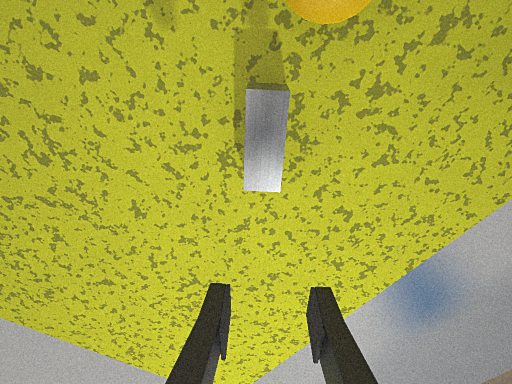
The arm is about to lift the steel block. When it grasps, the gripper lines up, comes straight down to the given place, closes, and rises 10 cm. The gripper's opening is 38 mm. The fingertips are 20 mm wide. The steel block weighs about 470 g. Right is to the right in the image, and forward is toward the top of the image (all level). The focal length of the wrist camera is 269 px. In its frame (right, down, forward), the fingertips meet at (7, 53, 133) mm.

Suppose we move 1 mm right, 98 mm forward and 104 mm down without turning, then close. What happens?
The fingers miss it, and close on air.

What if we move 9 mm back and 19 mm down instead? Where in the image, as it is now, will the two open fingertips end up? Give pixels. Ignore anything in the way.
(235, 280) and (301, 283)

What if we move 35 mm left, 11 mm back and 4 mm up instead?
(161, 317) and (236, 320)

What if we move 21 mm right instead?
(273, 298) and (351, 301)

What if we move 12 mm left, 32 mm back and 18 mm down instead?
(217, 308) and (279, 311)

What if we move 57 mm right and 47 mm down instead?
(327, 238) and (386, 240)

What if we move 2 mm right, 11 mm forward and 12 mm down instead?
(235, 263) and (310, 266)
